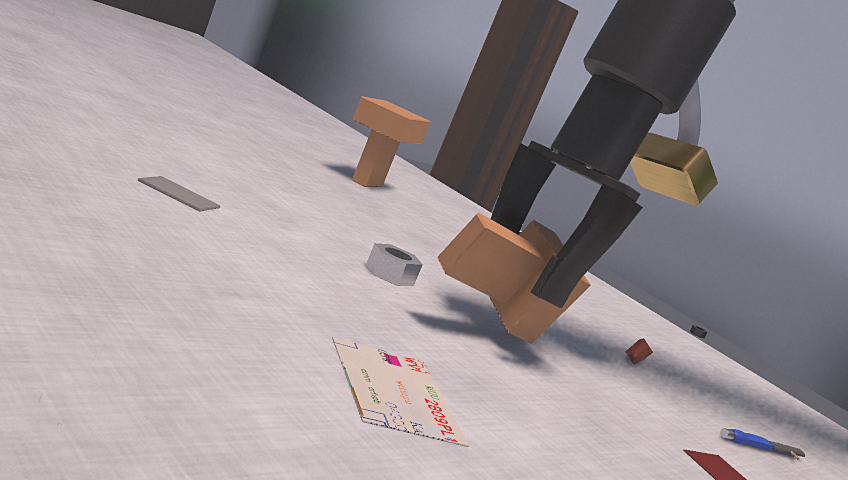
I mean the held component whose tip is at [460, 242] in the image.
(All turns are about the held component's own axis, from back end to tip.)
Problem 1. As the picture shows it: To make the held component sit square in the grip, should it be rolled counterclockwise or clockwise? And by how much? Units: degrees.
counterclockwise, 18 degrees
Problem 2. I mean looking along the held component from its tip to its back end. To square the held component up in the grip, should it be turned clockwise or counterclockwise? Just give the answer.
counterclockwise
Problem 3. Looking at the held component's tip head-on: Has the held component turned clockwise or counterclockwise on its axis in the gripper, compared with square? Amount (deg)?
clockwise, 18 degrees
